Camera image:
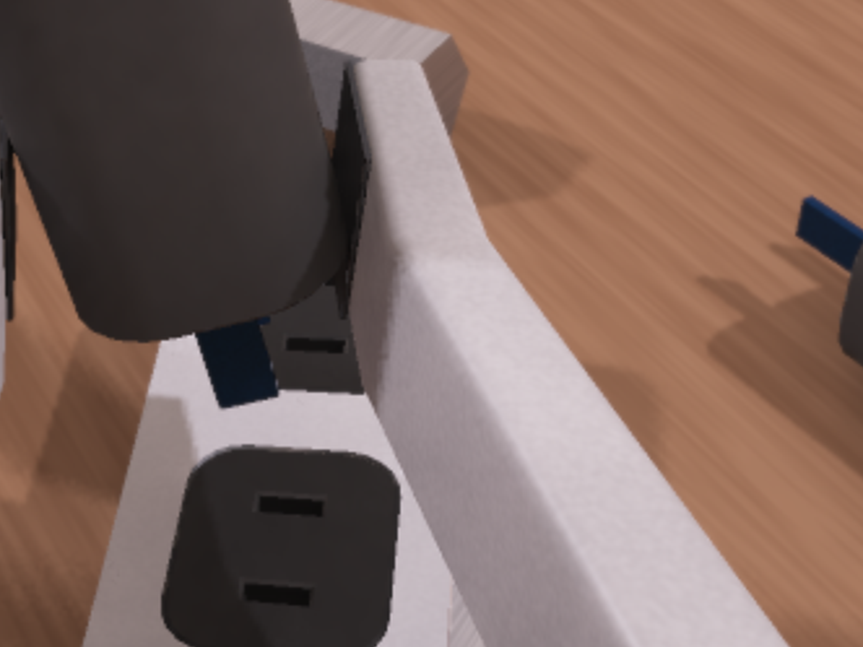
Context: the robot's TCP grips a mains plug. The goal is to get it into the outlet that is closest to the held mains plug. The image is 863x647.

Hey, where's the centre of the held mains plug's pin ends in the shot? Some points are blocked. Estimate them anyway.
(246, 363)

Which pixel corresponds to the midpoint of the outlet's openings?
(283, 546)

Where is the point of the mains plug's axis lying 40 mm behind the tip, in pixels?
(141, 36)

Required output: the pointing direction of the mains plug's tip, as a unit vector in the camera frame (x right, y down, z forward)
[0.31, 0.78, 0.54]

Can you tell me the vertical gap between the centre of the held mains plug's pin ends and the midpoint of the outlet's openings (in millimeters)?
19.6 mm

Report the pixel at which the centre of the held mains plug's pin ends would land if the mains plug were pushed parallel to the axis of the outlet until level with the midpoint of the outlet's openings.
(255, 489)

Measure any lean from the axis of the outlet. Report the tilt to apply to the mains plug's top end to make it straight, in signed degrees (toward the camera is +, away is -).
+5°

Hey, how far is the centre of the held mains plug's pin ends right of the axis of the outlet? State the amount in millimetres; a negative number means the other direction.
-2.6

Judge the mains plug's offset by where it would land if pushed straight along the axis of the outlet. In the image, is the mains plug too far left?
Yes

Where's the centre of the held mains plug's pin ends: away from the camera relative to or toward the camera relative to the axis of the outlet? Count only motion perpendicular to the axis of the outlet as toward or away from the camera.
Away

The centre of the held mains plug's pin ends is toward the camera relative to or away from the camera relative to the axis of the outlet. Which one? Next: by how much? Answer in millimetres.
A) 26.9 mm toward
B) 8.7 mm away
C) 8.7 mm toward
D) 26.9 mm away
B

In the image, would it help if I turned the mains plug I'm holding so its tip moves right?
No

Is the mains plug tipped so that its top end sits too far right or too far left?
left

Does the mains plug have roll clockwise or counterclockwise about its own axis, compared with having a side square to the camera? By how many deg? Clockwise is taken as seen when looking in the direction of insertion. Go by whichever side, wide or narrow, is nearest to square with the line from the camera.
Clockwise, 7 degrees

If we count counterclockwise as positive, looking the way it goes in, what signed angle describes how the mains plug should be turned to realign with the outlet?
-12°

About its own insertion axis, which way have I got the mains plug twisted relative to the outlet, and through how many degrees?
Counterclockwise, through 12 degrees.
